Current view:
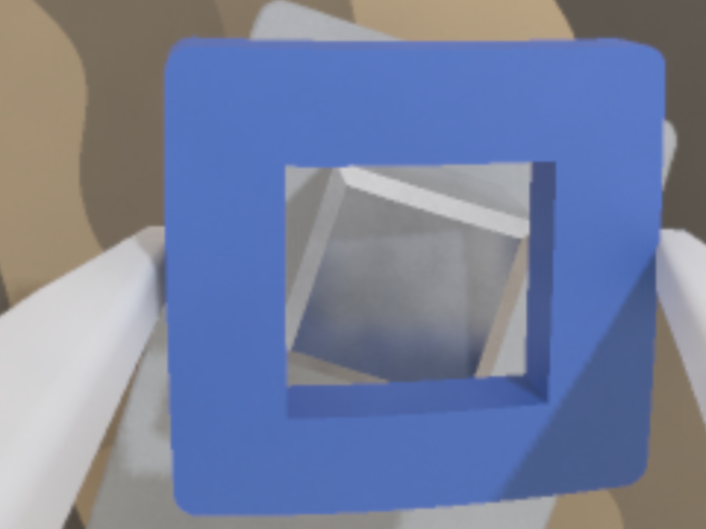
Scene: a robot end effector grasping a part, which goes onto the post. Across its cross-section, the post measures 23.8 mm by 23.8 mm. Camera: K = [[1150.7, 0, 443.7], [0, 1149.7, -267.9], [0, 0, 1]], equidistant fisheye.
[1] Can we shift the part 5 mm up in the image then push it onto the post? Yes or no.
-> No. That move goes the wrong way. Swing the part's tail end 9 degrees left and 7 degrees up in the image, pivoting on its leading end. Twist it 18 degrees clockwise, as seen from its tail end. Move the part 5 mm down in the image. Then guide it straight on.
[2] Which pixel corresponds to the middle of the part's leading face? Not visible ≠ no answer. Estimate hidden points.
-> (405, 268)
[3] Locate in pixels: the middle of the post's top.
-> (406, 296)
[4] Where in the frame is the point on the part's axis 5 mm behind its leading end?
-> (415, 283)
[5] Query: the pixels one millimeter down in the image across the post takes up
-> 8.8
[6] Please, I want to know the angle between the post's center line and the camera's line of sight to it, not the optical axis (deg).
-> 11 degrees
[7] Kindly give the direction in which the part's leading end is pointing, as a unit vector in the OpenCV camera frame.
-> [-0.21, 0.16, 0.96]
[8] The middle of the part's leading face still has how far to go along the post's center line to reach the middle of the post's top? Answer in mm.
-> Hard to tell when looking along the axis: about 5 to 19 mm. A side view would help.
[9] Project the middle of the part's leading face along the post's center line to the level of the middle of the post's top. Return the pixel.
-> (404, 255)
